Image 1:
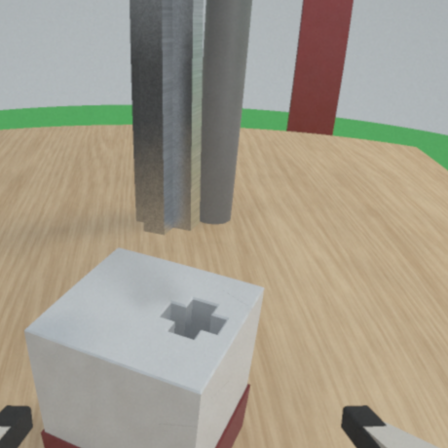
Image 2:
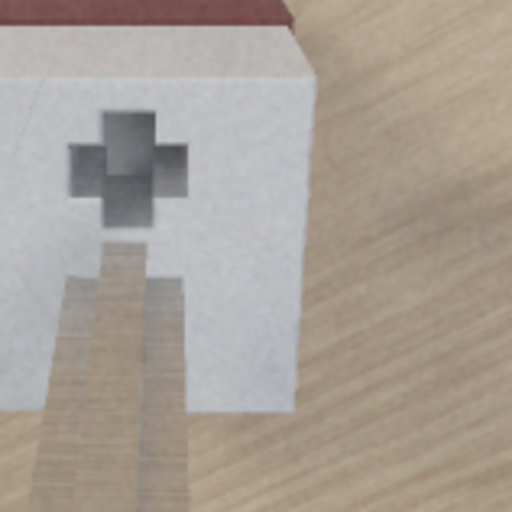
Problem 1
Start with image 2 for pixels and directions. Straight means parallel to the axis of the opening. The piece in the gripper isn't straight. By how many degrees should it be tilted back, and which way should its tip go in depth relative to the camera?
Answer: 3°, tip away from the camera

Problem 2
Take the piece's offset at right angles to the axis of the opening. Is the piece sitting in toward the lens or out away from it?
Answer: out
